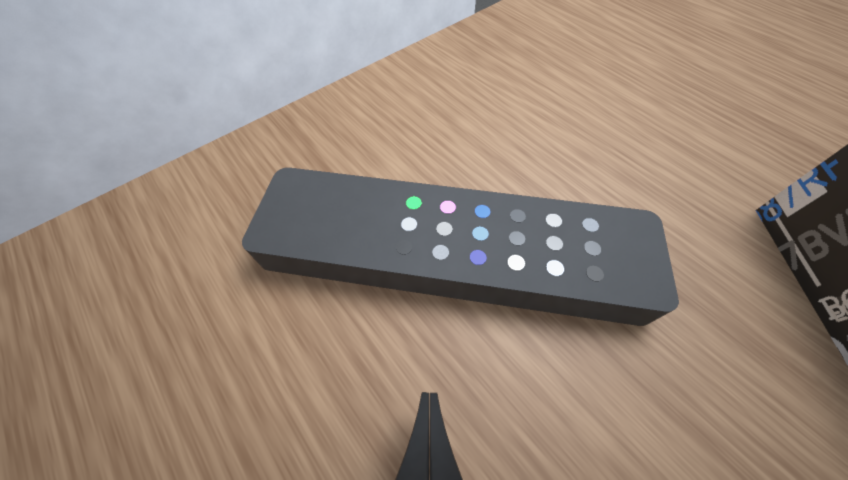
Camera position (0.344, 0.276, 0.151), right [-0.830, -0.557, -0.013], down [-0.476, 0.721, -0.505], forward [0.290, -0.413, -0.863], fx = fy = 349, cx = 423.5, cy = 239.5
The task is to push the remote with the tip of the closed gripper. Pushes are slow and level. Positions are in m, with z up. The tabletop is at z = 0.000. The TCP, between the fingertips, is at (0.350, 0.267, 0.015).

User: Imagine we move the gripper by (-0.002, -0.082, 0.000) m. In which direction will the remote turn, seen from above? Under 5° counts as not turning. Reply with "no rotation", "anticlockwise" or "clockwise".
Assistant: anticlockwise

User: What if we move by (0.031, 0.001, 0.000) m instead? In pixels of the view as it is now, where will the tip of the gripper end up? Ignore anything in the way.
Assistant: (359, 360)

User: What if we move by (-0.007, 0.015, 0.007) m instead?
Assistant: (421, 465)

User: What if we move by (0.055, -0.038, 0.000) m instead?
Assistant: (372, 253)

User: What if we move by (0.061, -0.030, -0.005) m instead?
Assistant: (351, 265)
